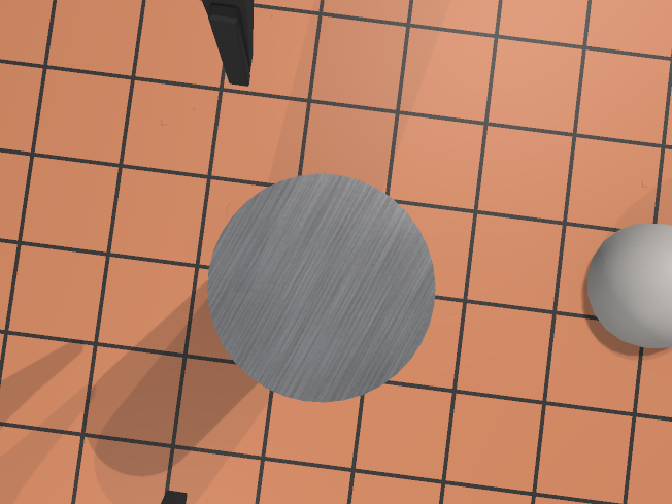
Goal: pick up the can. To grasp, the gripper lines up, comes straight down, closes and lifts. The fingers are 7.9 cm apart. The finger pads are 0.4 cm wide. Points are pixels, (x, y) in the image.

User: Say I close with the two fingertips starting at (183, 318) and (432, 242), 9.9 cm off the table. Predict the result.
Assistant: It's held firmly, and lifts cleanly.
